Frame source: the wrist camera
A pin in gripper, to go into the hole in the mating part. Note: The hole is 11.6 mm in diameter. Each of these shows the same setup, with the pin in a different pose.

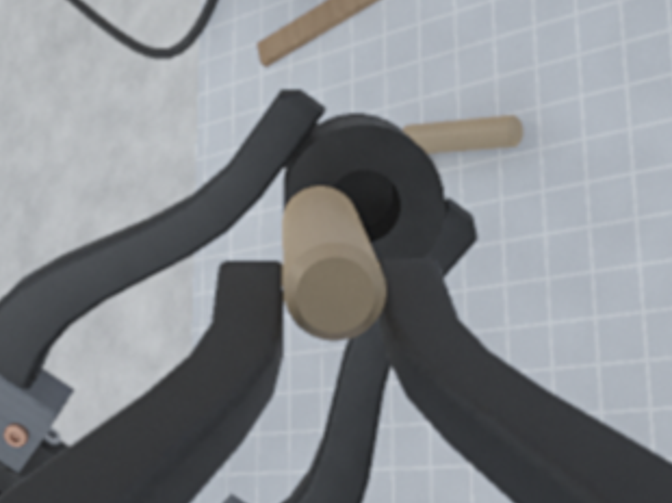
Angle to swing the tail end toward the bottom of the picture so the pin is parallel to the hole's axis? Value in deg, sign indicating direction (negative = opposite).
0

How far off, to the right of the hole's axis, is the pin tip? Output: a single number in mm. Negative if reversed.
-7.1

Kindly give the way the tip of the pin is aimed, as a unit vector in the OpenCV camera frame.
[0.01, -0.25, 0.97]

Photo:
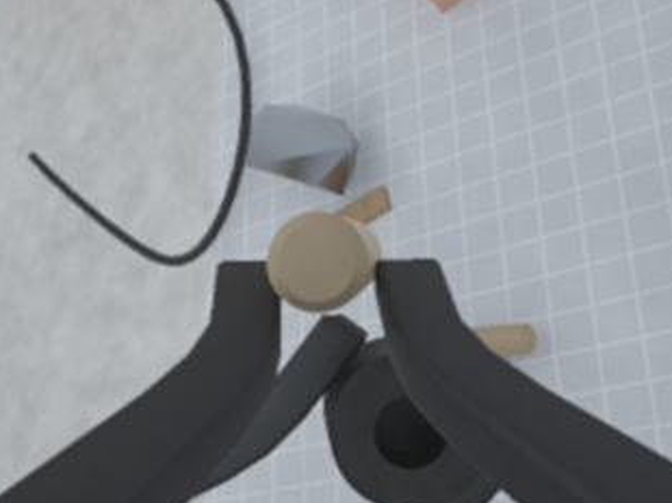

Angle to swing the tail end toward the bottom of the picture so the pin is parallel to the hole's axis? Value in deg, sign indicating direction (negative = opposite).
+1

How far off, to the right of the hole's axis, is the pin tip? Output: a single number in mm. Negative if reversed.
-10.5

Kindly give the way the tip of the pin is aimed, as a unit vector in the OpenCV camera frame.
[0.15, -0.05, 0.99]

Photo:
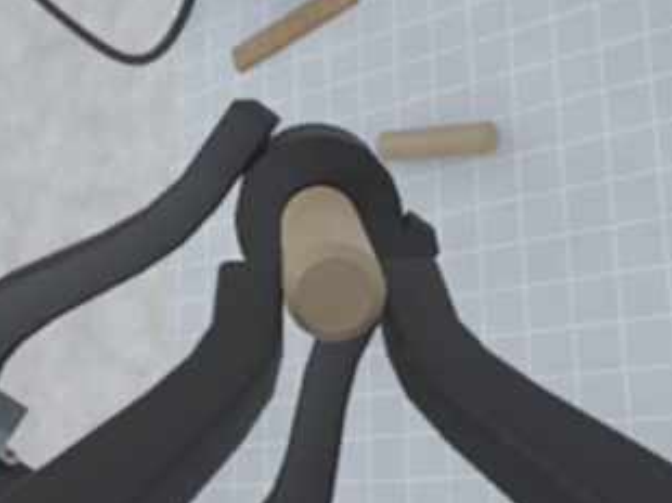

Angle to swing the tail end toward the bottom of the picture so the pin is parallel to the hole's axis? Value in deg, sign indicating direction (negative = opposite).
0

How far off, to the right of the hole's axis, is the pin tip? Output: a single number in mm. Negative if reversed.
0.0

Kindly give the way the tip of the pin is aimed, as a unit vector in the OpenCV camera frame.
[0.01, -0.25, 0.97]
